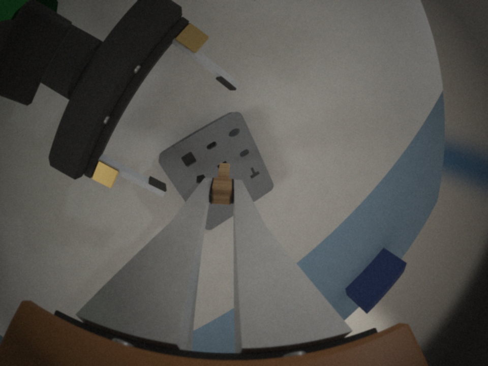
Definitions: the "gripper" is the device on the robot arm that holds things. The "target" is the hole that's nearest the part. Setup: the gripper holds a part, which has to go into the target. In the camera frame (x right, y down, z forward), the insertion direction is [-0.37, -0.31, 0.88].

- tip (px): (224, 165)
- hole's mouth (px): (223, 166)
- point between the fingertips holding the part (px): (223, 181)
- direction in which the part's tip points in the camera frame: [-0.05, -0.45, 0.89]
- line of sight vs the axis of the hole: 21.1°
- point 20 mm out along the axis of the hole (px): (229, 171)
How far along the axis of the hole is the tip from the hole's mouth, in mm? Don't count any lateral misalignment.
Unclear from this far: probably 0 to 14 mm. A closer look would help.
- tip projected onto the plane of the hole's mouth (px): (221, 163)
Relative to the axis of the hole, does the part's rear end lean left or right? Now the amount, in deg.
left, 18.7°
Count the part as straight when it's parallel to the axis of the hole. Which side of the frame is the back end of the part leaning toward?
Left
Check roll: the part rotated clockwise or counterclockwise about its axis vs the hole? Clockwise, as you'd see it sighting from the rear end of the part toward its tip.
clockwise
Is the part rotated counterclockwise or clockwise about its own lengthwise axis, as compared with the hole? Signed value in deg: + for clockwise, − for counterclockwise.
30.2
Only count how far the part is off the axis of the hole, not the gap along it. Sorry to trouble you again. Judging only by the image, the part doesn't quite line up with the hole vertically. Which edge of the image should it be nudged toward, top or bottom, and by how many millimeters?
Bottom, 2.7 mm
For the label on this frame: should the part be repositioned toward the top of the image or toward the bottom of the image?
Bottom
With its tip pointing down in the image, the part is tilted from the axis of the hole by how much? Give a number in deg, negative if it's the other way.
-7.3
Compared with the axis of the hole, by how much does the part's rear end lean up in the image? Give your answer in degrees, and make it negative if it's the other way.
-7.3
